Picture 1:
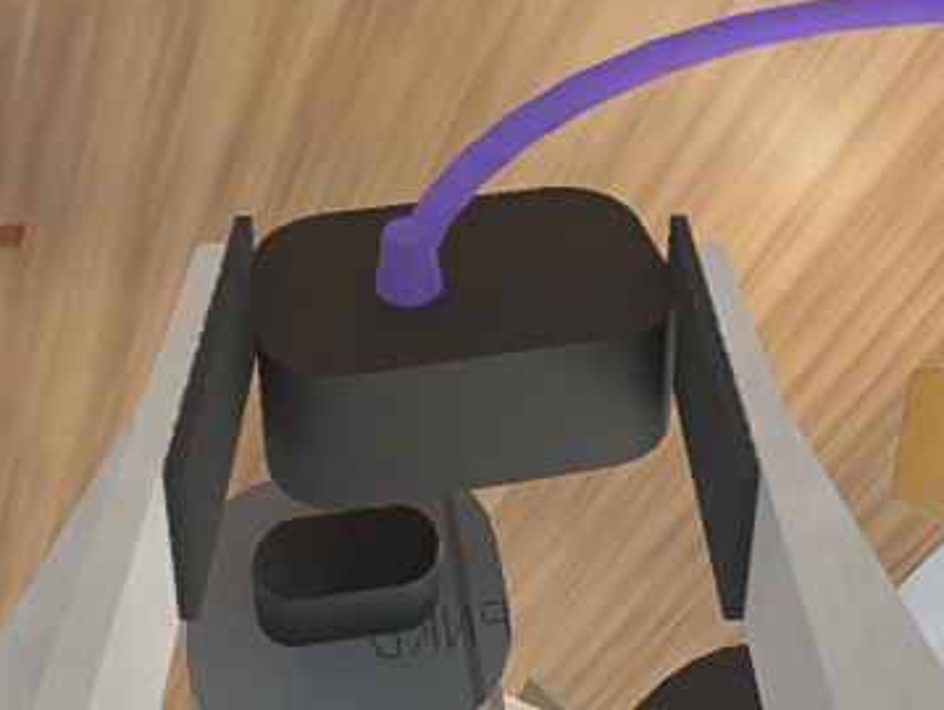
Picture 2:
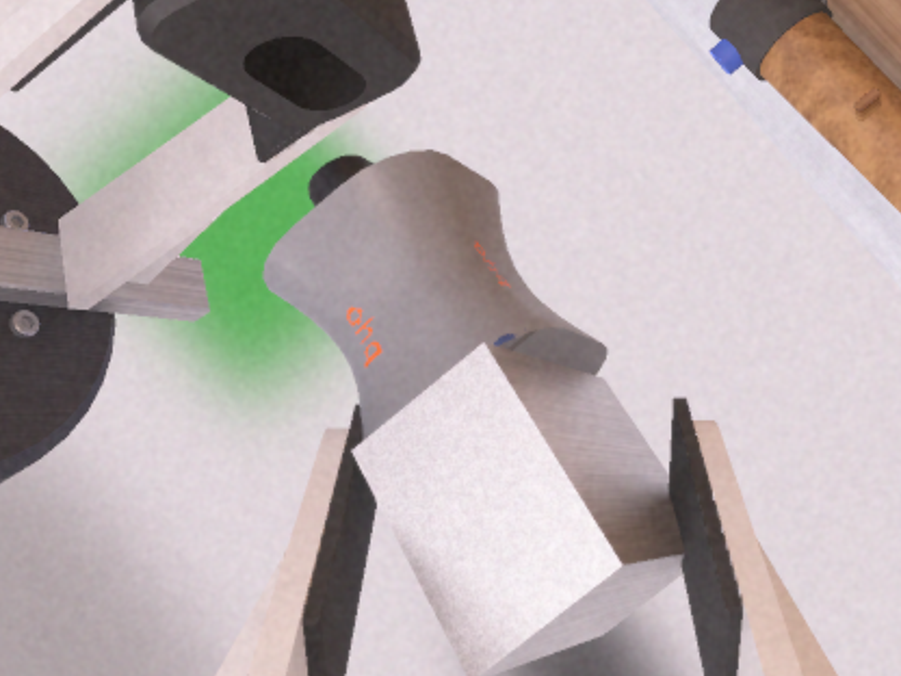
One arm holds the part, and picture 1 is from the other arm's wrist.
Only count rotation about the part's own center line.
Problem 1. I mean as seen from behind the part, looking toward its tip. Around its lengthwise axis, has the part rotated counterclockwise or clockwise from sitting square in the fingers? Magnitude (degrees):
counterclockwise, 27.7°

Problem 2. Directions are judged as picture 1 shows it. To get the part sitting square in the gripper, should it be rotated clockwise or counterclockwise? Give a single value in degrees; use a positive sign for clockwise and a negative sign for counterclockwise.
-27.7

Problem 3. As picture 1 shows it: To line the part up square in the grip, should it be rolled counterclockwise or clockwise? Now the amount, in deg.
counterclockwise, 27.7°

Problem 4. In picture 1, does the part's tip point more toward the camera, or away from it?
toward

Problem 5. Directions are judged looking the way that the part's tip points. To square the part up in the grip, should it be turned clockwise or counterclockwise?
clockwise
